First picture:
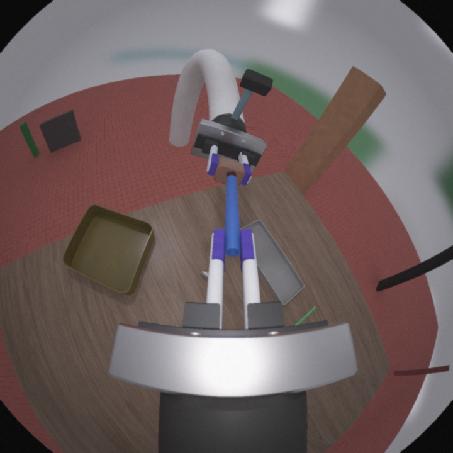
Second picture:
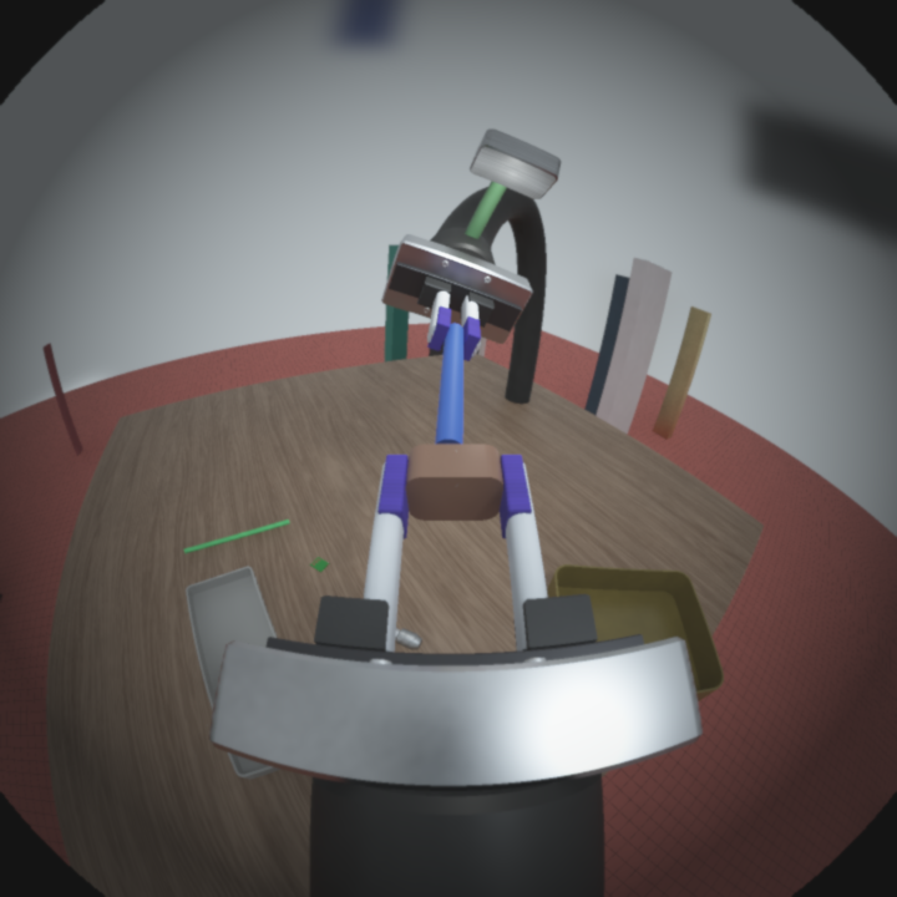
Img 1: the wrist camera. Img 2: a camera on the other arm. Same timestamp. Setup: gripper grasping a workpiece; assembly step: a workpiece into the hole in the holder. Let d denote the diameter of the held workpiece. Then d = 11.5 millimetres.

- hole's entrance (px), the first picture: x=231, y=175
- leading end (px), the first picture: x=231, y=179
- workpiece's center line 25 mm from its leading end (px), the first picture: x=231, y=191
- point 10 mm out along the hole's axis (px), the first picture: x=231, y=179
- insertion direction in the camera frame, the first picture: [-0.01, -0.74, 0.67]
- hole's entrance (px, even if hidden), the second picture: x=450, y=459
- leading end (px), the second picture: x=448, y=448
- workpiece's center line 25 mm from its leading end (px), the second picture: x=450, y=408
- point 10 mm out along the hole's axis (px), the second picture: x=450, y=441
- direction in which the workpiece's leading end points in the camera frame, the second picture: [-0.04, 0.73, -0.68]
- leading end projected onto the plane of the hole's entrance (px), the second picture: x=448, y=461
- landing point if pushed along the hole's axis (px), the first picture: x=231, y=176
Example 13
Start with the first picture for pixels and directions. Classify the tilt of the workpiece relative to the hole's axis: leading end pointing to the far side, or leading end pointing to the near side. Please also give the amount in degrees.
3° to the far side
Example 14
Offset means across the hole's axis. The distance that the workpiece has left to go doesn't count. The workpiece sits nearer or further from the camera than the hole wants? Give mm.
Further, 2 mm.
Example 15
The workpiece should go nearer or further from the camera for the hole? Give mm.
Nearer, 2 mm.
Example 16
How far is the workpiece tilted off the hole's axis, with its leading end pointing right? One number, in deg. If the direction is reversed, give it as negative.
1
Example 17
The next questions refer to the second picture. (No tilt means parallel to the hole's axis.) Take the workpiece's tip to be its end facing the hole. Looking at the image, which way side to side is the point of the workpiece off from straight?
Left
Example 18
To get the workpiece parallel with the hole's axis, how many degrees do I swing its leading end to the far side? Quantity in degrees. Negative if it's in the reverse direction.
-2
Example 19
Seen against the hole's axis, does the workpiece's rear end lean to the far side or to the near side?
near side
